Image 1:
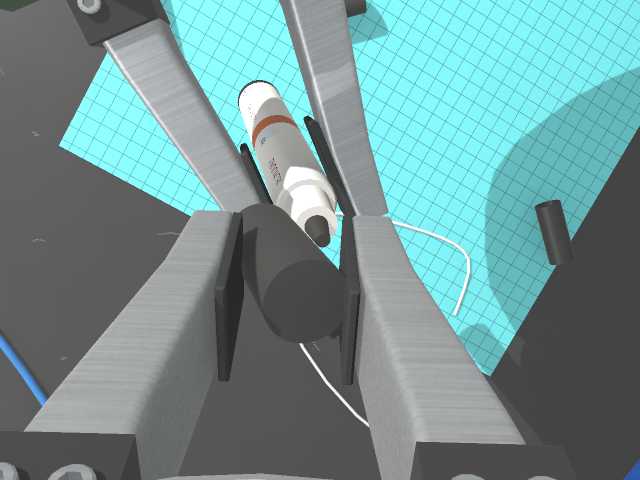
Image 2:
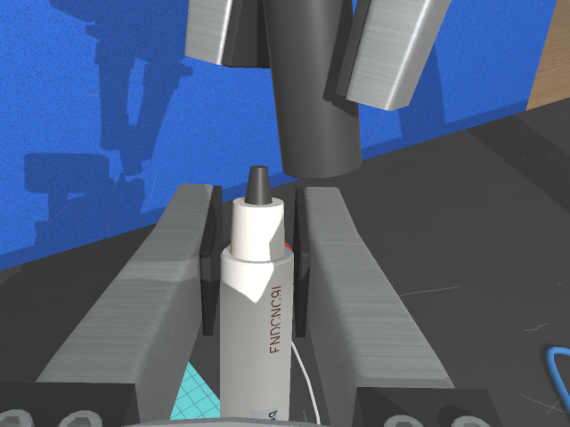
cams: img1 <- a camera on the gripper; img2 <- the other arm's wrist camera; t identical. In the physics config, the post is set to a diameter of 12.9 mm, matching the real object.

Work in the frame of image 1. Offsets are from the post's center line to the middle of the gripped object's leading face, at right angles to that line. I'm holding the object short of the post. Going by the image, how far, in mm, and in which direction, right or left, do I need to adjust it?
14 mm, right
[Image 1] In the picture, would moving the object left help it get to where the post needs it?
No
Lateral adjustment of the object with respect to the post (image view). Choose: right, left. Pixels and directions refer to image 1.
Right
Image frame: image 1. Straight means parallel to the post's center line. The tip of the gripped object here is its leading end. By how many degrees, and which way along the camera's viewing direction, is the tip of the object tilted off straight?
8° away from the camera
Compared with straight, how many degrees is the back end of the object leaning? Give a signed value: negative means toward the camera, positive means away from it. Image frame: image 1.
-8°
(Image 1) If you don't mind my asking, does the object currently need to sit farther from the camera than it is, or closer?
farther
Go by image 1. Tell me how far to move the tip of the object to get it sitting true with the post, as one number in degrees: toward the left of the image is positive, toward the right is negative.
-8°
